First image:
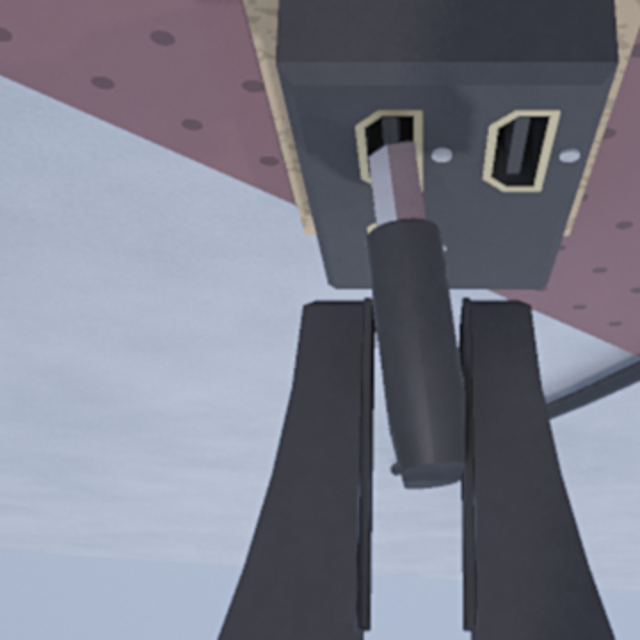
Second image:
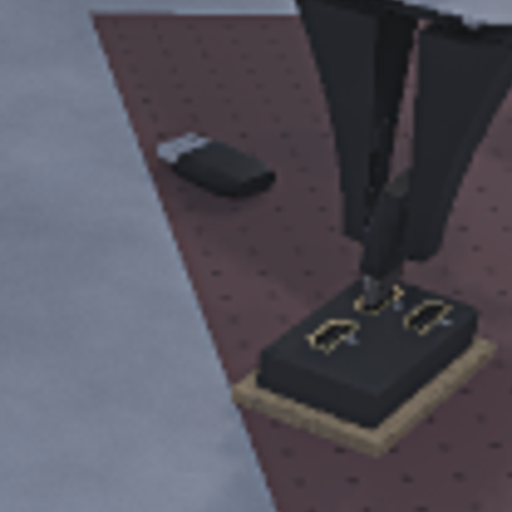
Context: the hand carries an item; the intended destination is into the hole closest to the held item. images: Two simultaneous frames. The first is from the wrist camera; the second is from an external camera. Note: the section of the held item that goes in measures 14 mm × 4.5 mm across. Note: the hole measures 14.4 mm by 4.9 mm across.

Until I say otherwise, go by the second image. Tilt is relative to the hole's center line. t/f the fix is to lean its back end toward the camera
false
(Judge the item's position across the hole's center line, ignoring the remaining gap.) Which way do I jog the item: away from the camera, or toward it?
away
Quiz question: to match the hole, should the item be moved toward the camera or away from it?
Away from it
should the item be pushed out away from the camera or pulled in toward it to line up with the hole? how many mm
pushed out away from the camera, 0.7 mm
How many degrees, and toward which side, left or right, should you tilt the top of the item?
6 degrees, left
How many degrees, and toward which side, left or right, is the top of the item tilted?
6 degrees, right
